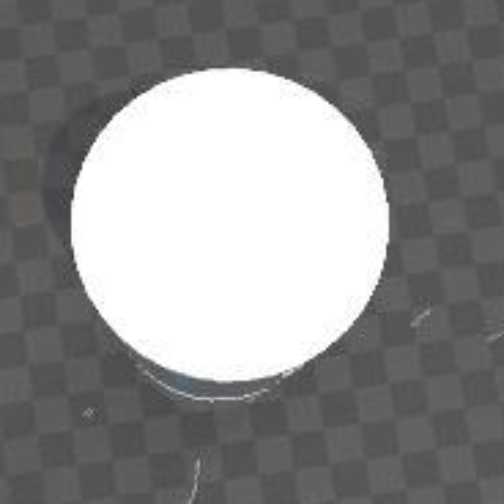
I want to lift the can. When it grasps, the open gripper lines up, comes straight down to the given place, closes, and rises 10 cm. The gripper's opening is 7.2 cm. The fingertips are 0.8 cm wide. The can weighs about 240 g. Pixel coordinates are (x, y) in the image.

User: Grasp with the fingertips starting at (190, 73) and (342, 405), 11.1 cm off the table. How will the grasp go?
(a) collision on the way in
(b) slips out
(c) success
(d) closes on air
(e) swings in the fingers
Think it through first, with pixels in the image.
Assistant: Way in: clear.
The fingers overlap it by 2.3 cm from their tips.
Width at the pads: 5.1 cm
Once gripped, the pads press on it about 10° from head-on.
Weight: about 240 g
Center of mass: (218, 292), 0.9 cm horizontally from the middle of where it's gripped
The pads can hold that.
Answer: c
